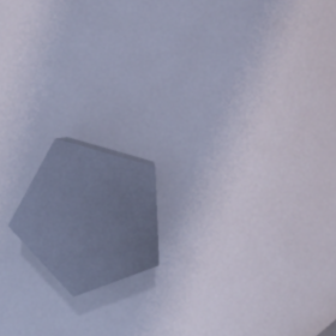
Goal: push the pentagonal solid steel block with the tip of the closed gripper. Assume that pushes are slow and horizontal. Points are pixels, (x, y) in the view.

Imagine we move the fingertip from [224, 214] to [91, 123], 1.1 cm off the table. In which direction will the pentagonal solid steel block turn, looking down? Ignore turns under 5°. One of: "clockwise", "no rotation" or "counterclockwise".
counterclockwise
